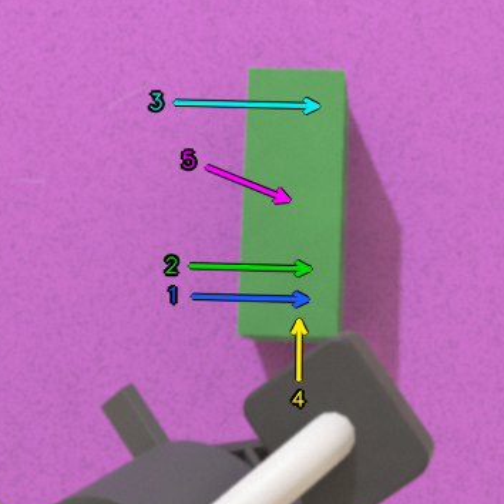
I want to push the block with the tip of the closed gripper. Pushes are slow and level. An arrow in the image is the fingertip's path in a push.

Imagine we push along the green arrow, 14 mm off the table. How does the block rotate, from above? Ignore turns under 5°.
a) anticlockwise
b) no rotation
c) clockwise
a
